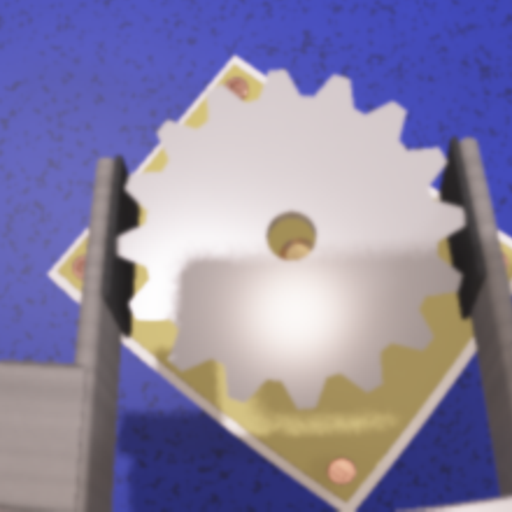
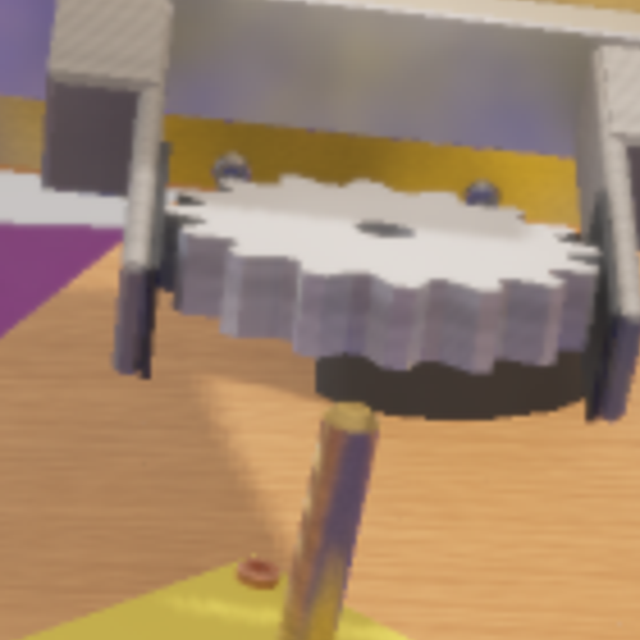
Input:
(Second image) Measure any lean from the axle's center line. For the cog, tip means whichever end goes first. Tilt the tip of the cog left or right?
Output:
Left
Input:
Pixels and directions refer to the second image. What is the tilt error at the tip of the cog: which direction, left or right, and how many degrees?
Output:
Right, 5°
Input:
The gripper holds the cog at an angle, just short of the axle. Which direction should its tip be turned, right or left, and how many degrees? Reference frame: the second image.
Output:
Left, 5 degrees
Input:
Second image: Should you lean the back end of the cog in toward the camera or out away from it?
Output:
toward
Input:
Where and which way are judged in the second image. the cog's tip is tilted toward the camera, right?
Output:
yes
